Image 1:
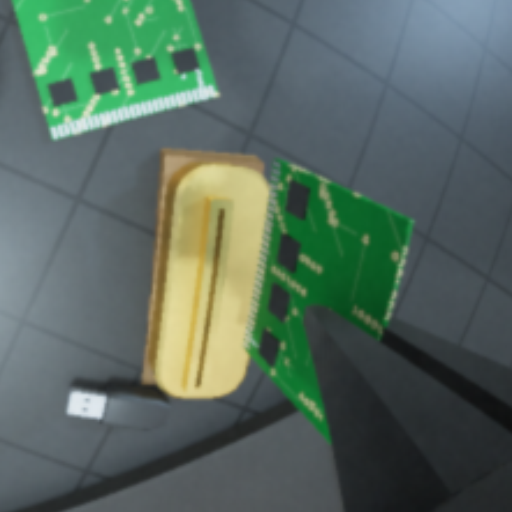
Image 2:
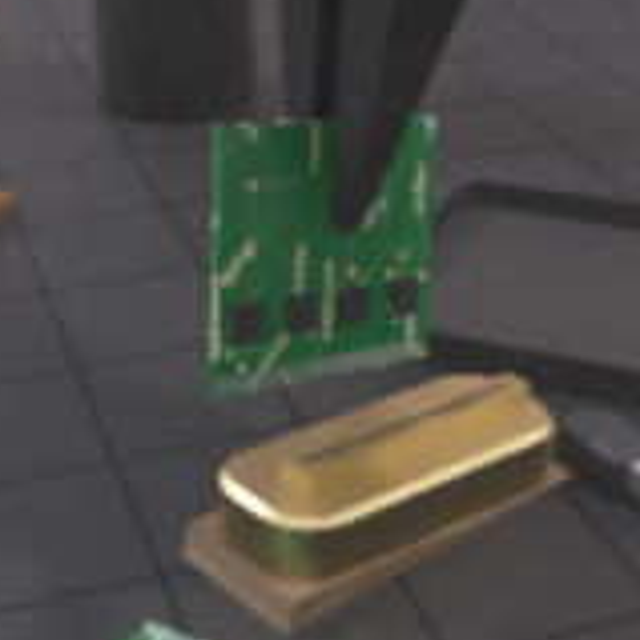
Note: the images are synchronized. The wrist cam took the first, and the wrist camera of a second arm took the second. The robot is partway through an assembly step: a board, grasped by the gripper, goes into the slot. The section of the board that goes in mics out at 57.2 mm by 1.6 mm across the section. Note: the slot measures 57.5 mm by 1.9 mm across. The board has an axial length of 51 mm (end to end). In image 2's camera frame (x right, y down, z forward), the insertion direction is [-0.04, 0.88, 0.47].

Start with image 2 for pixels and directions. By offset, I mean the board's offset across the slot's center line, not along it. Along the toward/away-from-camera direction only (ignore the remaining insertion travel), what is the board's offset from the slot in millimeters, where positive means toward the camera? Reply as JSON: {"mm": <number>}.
{"mm": 5.2}

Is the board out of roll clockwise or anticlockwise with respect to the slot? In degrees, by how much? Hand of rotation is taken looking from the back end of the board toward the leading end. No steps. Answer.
anticlockwise, 3°

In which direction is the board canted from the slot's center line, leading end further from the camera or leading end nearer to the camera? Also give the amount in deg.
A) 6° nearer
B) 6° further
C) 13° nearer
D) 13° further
C

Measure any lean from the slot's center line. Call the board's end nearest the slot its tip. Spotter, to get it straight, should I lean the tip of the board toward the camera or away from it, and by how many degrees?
Away from the camera, 13°

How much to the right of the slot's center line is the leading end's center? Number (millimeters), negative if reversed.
-18.7

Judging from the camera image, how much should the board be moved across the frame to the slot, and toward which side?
18.7 mm toward the right
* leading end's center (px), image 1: x=260, y=258
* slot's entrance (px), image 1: x=210, y=302
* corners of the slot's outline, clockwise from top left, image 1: x=218, y=210, x=225, y=210, x=200, y=386, x=194, y=386
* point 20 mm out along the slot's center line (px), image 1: x=232, y=327
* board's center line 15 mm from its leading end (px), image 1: x=289, y=280
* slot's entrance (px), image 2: x=413, y=420
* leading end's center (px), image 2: x=324, y=375
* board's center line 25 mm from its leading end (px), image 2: x=328, y=252
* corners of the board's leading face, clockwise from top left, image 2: x=213, y=396, x=416, y=355, x=422, y=357, x=219, y=398
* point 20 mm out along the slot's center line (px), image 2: x=421, y=332
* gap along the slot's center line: 11.6 mm
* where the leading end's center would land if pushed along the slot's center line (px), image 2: x=321, y=426
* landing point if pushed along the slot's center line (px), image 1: x=246, y=248
